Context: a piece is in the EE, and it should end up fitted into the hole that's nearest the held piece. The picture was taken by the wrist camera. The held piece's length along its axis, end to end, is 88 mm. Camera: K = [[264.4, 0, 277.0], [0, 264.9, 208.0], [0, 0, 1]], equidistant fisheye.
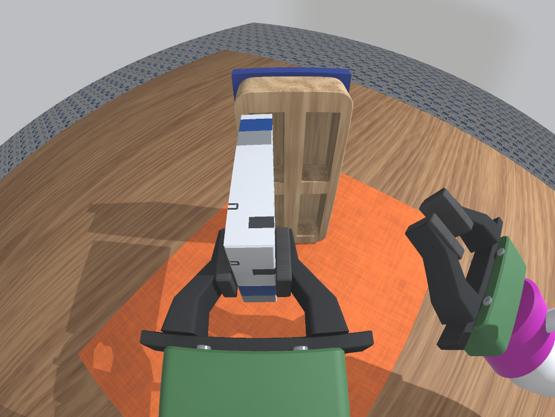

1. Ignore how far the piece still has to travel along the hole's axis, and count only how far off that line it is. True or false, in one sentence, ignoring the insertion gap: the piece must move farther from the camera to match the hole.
True, it must move farther from the camera.
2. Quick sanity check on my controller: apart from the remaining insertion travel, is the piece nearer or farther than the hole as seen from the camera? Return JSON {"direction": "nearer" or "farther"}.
{"direction": "nearer"}
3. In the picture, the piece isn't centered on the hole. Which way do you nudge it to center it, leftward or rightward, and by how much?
Rightward, 6 mm
